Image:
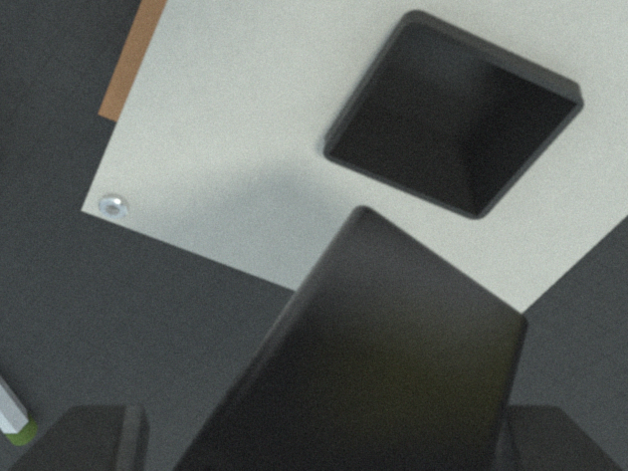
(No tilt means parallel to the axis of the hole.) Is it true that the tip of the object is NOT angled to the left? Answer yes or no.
yes
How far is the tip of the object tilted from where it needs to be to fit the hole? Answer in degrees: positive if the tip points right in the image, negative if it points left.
+16°
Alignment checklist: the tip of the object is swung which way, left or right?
right
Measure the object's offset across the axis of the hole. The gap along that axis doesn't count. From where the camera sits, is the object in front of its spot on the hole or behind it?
behind
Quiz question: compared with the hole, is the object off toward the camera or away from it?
Away from it
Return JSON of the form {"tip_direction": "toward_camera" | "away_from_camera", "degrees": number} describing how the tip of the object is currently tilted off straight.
{"tip_direction": "away_from_camera", "degrees": 14}
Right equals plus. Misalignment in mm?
-8.6 mm
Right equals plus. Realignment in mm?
8.6 mm
